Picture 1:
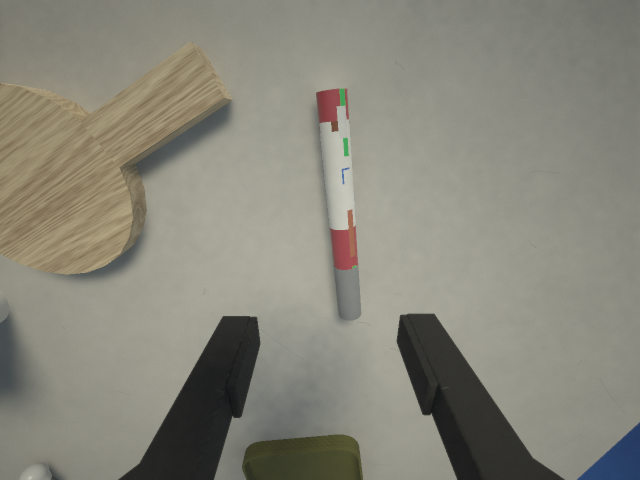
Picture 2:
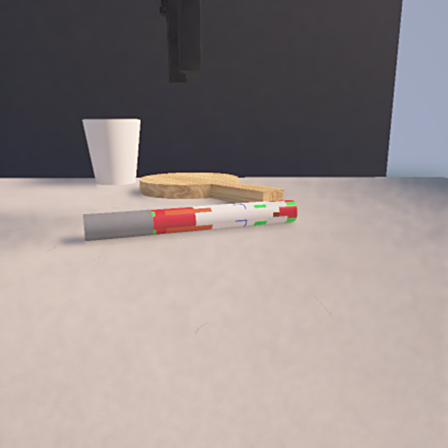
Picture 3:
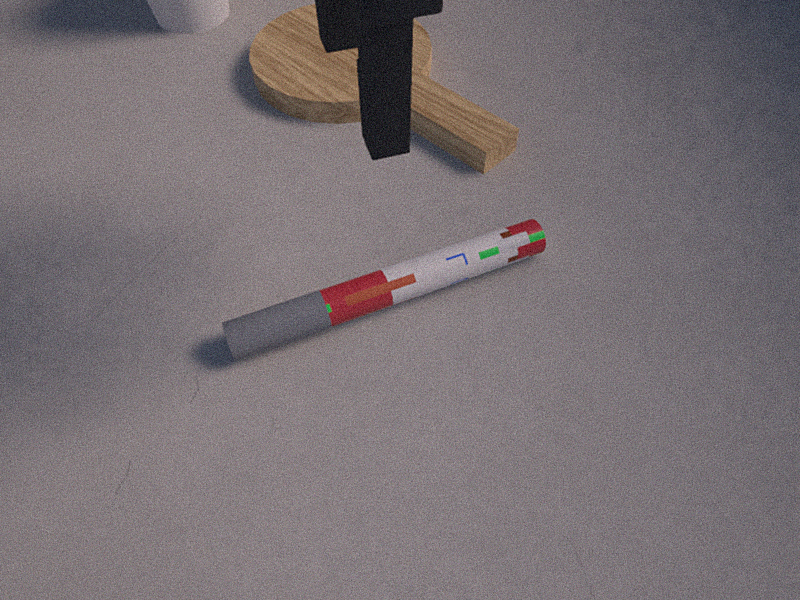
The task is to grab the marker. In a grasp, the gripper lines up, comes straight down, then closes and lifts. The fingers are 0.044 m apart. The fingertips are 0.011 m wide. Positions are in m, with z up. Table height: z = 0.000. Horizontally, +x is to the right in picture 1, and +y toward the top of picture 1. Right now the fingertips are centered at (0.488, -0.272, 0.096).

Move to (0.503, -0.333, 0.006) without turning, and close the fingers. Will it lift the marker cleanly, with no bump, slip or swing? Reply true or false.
true

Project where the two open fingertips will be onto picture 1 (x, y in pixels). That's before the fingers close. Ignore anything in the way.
(312, 307) and (374, 306)

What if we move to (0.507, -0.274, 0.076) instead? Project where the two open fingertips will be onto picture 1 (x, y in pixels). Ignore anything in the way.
(317, 296) and (430, 295)

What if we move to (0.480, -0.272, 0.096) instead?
(232, 329) and (371, 328)

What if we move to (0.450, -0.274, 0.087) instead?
(156, 316) and (282, 314)

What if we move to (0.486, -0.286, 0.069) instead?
(270, 310) and (372, 308)
